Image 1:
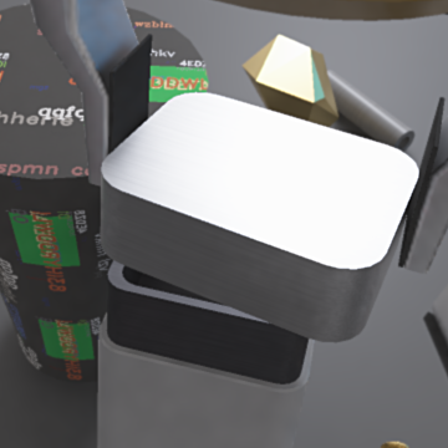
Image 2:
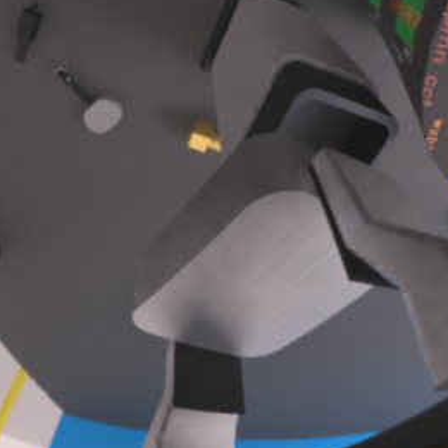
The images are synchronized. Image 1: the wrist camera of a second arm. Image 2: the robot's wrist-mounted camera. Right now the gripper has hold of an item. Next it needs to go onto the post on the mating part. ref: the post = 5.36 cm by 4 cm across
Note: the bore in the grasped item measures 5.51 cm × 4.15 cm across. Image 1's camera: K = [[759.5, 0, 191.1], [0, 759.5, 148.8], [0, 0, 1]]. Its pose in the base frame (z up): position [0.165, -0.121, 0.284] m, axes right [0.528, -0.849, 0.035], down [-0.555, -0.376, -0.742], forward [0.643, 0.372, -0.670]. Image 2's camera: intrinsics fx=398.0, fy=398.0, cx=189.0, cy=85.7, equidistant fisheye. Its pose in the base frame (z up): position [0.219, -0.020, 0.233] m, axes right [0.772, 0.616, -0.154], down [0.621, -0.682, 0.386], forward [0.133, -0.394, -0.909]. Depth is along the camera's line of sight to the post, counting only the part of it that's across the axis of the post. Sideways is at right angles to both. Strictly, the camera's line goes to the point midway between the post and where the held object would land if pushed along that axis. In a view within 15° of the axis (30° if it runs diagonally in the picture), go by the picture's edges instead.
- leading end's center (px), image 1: (252, 237)
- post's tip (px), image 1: (220, 257)
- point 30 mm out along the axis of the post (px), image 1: (232, 165)
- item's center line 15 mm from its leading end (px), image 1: (260, 183)
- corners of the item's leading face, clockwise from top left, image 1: (180, 151), (406, 225), (353, 357), (84, 250)
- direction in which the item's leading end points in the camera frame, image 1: [-0.07, 0.84, 0.54]
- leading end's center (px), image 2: (257, 238)
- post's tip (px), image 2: (316, 172)
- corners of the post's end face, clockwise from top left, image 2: (303, 82), (405, 122), (323, 236), (227, 215)
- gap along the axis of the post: 26 mm
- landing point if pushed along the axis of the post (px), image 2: (246, 177)
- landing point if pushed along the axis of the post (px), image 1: (240, 320)

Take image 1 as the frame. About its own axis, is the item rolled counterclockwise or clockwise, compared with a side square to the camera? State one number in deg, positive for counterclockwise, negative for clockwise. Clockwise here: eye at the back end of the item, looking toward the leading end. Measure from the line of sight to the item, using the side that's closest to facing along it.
-17

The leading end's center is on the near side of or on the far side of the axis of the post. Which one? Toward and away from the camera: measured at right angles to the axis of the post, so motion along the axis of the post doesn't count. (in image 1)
near side

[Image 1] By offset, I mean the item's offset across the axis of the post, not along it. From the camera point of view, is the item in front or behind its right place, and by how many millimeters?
In front, 22 mm

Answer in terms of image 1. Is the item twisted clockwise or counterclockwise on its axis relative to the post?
clockwise

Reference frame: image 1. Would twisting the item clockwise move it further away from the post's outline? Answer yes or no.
Yes

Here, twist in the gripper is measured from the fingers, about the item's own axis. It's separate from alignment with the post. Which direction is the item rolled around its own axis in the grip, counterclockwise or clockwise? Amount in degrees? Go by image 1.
clockwise, 7°
